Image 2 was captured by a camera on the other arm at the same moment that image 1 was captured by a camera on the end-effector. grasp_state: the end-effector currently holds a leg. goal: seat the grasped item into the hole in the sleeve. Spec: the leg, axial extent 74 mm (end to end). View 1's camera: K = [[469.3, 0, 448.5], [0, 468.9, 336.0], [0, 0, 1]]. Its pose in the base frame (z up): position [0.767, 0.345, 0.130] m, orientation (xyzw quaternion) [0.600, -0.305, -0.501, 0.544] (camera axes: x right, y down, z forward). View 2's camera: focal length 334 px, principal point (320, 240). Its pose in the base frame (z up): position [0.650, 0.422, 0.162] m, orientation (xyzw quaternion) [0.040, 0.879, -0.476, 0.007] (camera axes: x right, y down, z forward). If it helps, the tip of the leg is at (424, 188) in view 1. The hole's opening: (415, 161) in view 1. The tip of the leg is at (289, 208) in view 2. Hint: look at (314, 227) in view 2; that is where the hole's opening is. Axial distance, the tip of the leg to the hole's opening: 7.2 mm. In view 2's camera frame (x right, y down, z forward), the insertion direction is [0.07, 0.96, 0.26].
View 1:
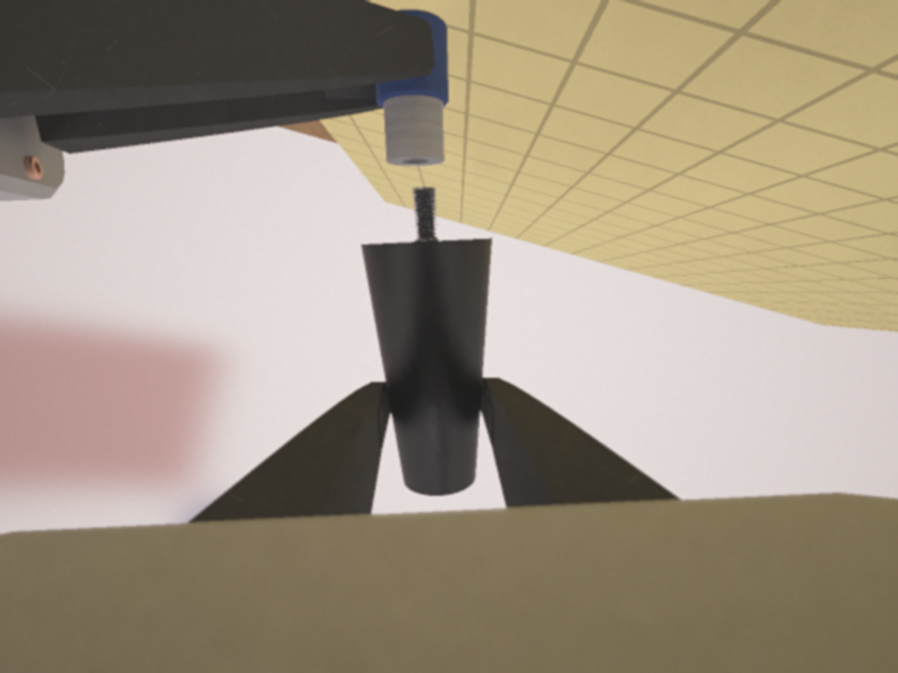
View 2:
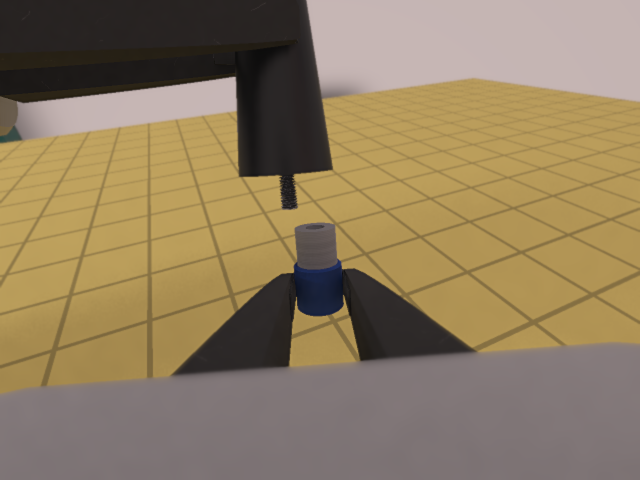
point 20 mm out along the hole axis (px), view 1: (418, 244)
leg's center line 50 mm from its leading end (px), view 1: (435, 392)
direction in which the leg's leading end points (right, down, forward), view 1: [-0.05, -0.98, -0.20]
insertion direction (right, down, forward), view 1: [-0.03, -0.98, -0.20]
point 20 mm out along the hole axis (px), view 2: (310, 168)
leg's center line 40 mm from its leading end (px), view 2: (277, 82)
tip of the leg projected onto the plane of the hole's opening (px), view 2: (291, 229)
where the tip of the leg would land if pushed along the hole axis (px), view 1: (422, 155)

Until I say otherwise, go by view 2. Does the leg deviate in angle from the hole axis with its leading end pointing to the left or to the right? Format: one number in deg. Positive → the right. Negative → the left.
0

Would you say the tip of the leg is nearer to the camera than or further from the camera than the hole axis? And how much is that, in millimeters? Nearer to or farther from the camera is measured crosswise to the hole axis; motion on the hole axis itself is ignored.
nearer, 0.1 mm

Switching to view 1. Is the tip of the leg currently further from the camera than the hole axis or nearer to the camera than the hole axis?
nearer

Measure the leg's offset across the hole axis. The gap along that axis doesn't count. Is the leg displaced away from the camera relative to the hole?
No

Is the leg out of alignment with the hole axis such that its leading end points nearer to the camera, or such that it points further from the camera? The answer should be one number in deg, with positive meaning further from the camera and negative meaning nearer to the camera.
0

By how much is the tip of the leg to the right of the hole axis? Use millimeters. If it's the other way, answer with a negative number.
+1.8

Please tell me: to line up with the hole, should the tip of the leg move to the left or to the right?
left
